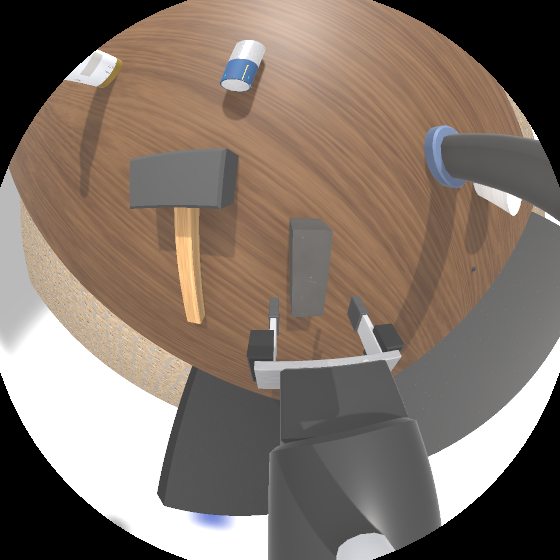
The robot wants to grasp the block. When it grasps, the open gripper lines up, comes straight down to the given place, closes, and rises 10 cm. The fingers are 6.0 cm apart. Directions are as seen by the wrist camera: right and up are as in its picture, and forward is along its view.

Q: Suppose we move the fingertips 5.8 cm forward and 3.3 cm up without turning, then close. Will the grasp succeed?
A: Yes.

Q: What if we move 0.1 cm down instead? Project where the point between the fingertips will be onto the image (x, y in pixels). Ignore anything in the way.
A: (315, 307)

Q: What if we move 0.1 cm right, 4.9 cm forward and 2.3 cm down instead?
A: (307, 320)

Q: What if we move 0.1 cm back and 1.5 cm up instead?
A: (315, 288)

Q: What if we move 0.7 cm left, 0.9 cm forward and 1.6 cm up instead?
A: (305, 287)

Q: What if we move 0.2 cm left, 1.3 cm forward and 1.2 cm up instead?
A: (310, 291)

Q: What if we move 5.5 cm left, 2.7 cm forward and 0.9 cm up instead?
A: (253, 293)

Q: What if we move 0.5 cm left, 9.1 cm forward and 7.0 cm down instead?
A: (297, 346)

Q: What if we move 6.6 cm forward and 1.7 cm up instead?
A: (304, 283)
